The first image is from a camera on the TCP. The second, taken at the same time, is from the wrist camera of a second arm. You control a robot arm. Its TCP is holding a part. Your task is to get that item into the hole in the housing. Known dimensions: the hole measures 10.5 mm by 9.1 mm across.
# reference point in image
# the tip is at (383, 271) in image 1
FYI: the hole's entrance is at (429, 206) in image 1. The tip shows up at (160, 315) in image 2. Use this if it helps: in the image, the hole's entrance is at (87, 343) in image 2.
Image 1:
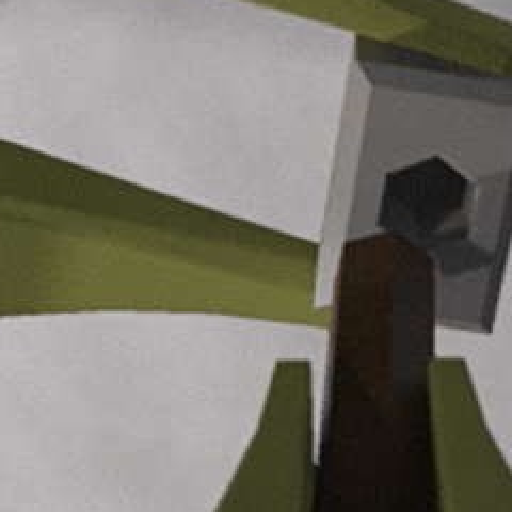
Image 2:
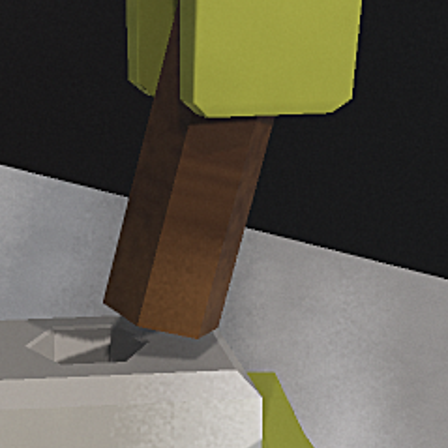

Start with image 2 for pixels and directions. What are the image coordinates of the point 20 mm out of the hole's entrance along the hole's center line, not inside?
(85, 122)
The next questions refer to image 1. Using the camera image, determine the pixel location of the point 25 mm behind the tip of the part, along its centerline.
(375, 461)
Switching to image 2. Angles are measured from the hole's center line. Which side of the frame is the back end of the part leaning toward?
Right
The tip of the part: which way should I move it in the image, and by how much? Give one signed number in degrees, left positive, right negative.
-14.0°
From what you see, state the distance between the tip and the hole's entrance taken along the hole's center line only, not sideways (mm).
3.6 mm
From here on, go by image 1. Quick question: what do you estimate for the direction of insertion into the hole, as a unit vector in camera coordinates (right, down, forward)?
[0.01, -0.29, 0.96]
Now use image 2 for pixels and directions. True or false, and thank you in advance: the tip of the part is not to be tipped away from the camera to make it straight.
False
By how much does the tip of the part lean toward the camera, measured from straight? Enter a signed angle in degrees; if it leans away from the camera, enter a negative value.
1.6°
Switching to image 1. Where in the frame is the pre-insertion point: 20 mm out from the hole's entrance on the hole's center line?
(442, 291)
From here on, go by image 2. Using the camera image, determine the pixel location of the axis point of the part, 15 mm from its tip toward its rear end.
(204, 148)
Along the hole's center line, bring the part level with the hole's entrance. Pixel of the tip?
(160, 355)
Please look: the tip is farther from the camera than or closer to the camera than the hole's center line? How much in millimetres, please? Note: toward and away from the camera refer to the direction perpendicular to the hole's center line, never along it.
closer, 2.8 mm
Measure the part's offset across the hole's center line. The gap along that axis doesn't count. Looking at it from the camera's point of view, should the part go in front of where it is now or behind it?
behind
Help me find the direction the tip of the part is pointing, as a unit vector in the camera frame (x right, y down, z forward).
[-0.23, 0.96, 0.15]
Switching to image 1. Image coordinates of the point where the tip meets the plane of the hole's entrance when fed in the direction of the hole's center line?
(382, 256)
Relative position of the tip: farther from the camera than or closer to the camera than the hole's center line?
farther
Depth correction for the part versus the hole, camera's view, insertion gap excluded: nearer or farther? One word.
nearer
